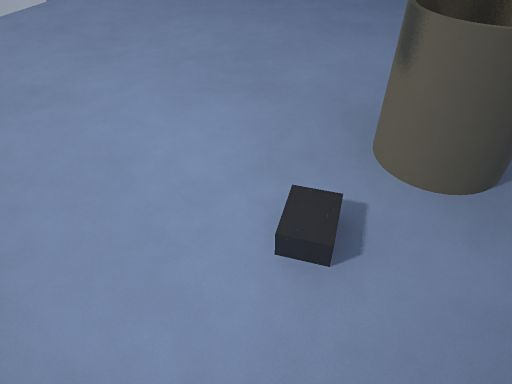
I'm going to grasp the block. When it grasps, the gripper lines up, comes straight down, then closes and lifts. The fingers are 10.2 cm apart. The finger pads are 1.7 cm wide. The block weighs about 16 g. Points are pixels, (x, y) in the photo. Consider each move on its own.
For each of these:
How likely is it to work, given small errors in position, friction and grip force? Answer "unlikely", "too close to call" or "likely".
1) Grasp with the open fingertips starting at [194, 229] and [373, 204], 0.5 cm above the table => likely
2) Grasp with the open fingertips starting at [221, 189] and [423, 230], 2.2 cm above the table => unlikely
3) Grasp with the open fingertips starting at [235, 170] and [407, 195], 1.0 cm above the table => unlikely
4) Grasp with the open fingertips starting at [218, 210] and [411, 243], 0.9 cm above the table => likely
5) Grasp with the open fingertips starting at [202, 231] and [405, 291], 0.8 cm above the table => too close to call
